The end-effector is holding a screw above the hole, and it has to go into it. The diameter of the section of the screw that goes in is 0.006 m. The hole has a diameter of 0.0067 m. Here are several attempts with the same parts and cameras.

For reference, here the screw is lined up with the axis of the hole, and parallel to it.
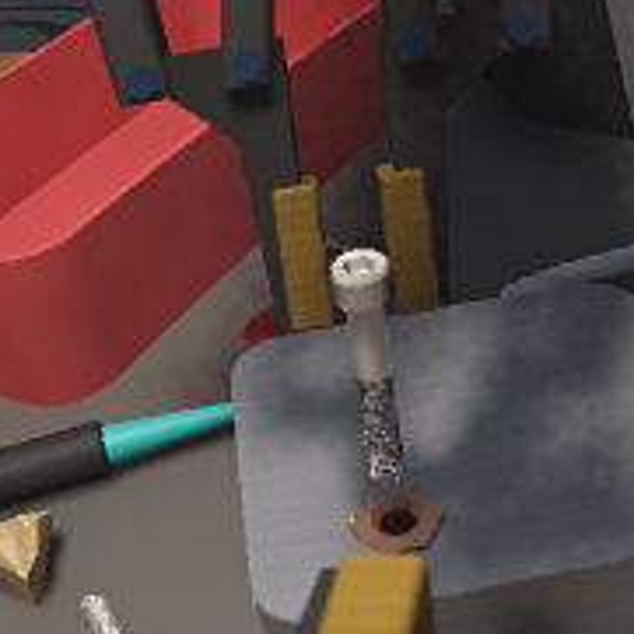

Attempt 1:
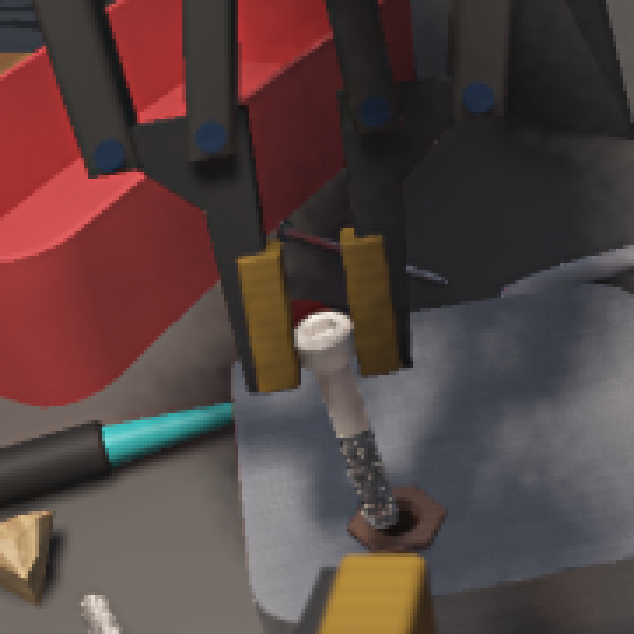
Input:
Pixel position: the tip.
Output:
[382, 517]
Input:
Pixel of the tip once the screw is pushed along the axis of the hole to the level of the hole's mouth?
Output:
[383, 520]
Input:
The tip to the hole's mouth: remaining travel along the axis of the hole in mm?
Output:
0.8 mm

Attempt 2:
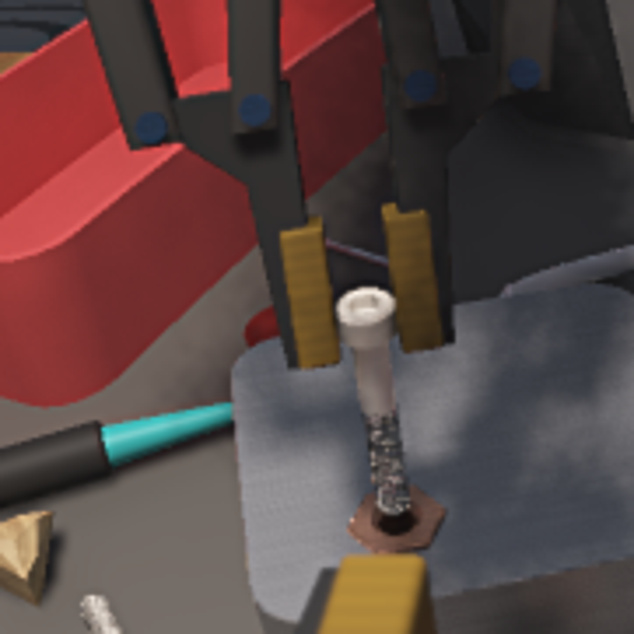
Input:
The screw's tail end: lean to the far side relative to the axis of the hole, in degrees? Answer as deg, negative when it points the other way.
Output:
0.0
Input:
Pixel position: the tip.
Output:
[393, 502]
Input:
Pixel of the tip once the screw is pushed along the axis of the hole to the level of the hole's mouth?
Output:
[396, 516]
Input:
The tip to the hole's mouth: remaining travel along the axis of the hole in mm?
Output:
3.4 mm
